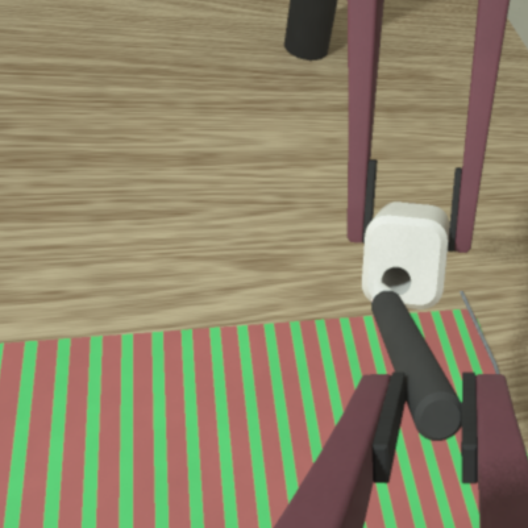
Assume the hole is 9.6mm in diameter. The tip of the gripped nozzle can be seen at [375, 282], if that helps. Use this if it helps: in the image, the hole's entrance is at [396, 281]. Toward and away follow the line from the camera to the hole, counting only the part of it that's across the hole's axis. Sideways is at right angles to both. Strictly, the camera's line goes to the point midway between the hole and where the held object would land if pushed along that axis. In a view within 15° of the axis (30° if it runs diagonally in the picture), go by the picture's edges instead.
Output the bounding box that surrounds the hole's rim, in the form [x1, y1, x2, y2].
[381, 266, 411, 295]
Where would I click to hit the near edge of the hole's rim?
[402, 267]
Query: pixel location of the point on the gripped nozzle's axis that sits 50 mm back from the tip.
[396, 326]
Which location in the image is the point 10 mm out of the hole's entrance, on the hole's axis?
[392, 289]
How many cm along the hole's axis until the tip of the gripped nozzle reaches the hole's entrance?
0.0 cm
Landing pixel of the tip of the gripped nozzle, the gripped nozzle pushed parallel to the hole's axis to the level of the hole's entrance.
[376, 281]
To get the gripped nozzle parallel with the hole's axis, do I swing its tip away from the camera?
no
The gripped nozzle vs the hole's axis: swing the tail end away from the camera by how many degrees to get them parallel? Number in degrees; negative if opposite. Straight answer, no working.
8
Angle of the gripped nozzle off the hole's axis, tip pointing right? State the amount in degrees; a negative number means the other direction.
-11
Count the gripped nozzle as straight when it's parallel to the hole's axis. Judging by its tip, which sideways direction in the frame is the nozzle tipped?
Left
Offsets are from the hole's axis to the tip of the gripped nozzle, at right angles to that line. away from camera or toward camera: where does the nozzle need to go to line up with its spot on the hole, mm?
toward camera, 3 mm
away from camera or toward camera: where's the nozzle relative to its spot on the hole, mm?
away from camera, 3 mm
